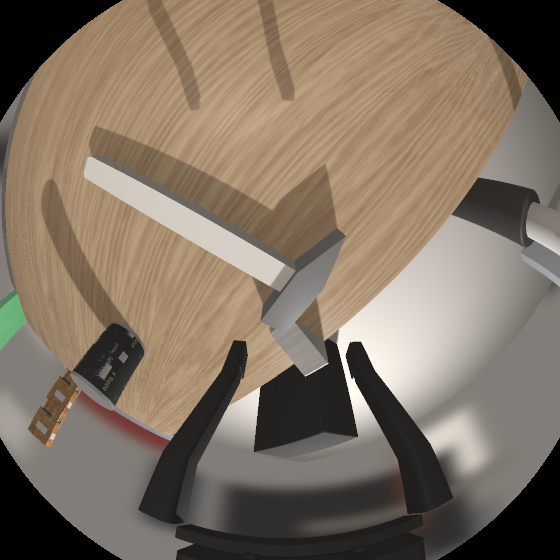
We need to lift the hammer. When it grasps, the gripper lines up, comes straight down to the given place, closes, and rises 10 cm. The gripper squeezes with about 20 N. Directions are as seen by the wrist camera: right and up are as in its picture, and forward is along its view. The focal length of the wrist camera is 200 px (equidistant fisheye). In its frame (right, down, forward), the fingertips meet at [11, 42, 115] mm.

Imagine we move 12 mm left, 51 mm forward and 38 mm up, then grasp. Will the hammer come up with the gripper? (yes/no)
no
